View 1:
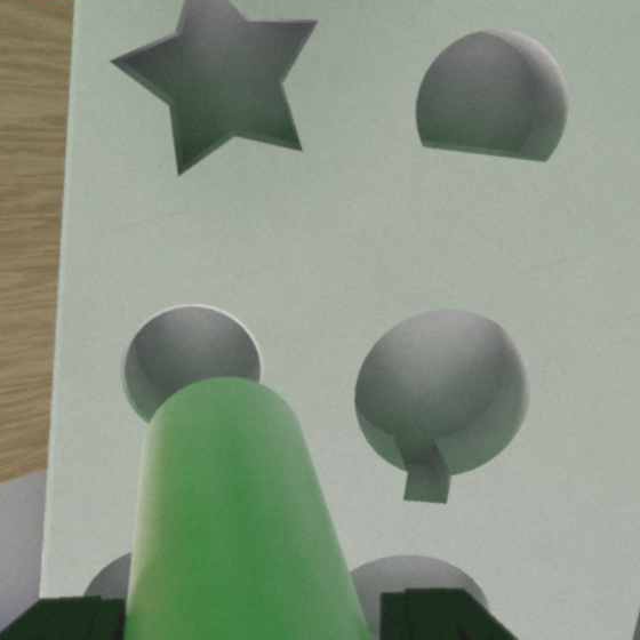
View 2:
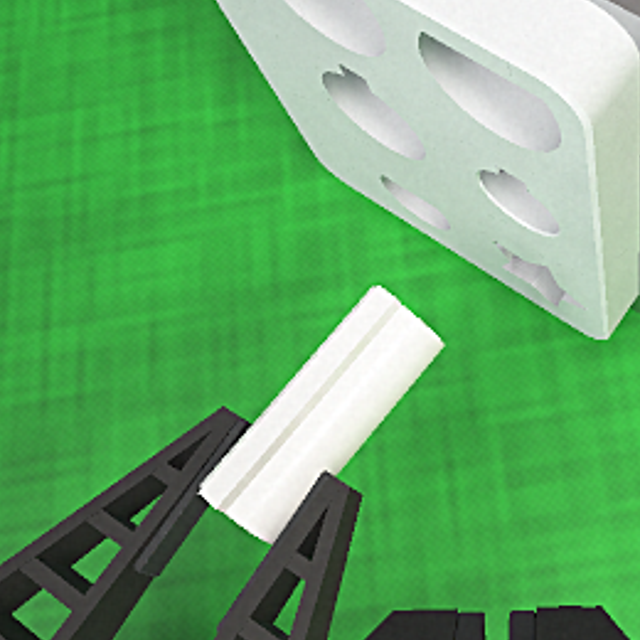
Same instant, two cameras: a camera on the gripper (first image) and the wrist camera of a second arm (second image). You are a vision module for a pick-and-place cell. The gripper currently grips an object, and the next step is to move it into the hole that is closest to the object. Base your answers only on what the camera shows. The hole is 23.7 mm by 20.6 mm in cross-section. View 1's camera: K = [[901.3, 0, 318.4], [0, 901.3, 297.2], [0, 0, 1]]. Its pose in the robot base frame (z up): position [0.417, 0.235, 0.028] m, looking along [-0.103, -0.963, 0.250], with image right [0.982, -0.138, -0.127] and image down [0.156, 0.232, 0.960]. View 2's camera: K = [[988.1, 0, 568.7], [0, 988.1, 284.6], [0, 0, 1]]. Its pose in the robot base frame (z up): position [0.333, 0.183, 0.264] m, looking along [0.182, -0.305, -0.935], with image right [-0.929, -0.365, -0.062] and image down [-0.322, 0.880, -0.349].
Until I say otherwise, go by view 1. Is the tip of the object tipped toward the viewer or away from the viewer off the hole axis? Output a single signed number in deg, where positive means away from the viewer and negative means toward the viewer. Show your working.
If it were straight, the object would be seen about 25° from end-on
It's seen about 25° from end-on
Its back end leans 25 - 25 = 0°
Answer: 0
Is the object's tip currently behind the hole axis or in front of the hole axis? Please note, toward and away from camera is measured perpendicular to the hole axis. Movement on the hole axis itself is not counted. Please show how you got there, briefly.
View 1: tip at [224, 453], hole at [192, 372]
View 2: tip at [408, 316], hole at [517, 204]
Let g be the gap along the axis, d the offset away from view 1's camera, and s the offset to the right in view 1
s ≈ 5.1 mm
In view 1 it looks 8.9 mm out along the axis: 0.34 g + 0.94 d - 0.05 s = 8.9
In view 2 it looks 32.0 mm out along the axis: 0.96 g - 0.27 d + 0.1 s = 32.0
Solving: g = 32.3 mm, d = -1.9 mm
Answer: in front
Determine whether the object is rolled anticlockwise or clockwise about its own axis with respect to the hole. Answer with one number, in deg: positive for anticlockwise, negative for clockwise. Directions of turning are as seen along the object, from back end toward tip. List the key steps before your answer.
Across its tip, its midline runs from [142, 459] to [304, 447]
Matched to the hole, that would run from [142, 449] to [303, 457]
So it's rolled about 8° anticlockwise
Answer: 8
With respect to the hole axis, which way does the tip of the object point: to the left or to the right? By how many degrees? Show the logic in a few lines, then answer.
Tip at [224, 453]
30 mm back along its center line: [241, 599]
If it were straight, that would be at [218, 603]
The difference has a component of 22.3 px to the right
At about 11.7 px/mm, that's 22.3 / 11.7 = 1.9 mm
Its back end leans asin(1.9 / 30) = 4° that way, so its tip points to the left
Answer: left, 4°
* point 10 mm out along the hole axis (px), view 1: [189, 396]
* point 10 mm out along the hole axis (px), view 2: [490, 241]
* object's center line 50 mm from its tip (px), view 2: [241, 513]
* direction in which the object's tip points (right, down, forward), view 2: [0.61, -0.76, 0.23]
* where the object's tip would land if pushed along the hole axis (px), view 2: [499, 196]
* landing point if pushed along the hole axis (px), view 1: [227, 362]
